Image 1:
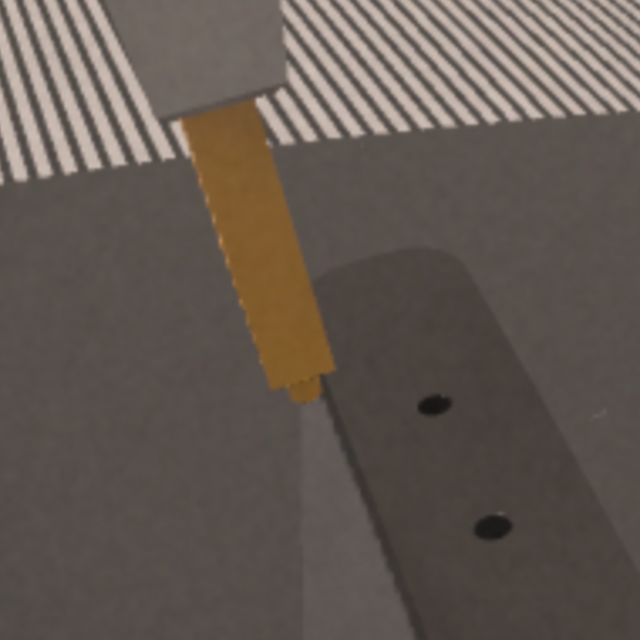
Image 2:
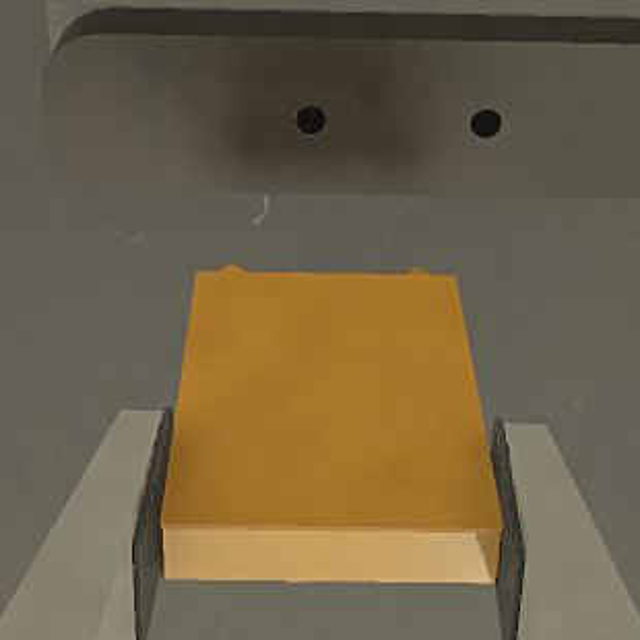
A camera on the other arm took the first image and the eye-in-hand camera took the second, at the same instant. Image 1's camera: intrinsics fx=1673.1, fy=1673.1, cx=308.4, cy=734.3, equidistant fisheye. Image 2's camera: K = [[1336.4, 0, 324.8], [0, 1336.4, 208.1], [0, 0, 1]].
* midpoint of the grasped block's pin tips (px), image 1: [285, 338]
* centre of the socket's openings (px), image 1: [462, 462]
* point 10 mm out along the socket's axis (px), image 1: [451, 408]
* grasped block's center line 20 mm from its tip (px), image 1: [248, 222]
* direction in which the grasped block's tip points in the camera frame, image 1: [0.24, 0.65, 0.72]
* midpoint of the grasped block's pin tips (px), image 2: [324, 276]
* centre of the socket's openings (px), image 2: [398, 122]
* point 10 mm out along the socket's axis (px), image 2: [402, 145]
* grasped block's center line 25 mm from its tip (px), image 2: [326, 360]
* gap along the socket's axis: 21 mm
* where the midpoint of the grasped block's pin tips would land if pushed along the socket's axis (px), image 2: [323, 220]
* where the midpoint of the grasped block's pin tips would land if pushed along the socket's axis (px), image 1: [315, 451]
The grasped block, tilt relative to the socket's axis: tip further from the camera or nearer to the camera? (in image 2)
nearer
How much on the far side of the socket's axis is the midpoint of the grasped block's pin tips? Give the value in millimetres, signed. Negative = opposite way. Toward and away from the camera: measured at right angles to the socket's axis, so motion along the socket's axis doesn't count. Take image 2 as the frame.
18
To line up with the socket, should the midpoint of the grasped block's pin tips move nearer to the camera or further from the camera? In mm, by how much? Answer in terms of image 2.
18 mm nearer
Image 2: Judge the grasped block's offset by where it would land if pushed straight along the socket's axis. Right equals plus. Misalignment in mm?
-15 mm
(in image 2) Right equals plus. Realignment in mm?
15 mm
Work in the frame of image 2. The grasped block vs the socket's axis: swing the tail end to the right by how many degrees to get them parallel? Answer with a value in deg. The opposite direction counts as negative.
0
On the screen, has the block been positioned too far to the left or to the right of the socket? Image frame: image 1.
It has been positioned too far to the left.
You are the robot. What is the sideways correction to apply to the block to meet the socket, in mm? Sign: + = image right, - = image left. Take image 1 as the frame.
+21 mm
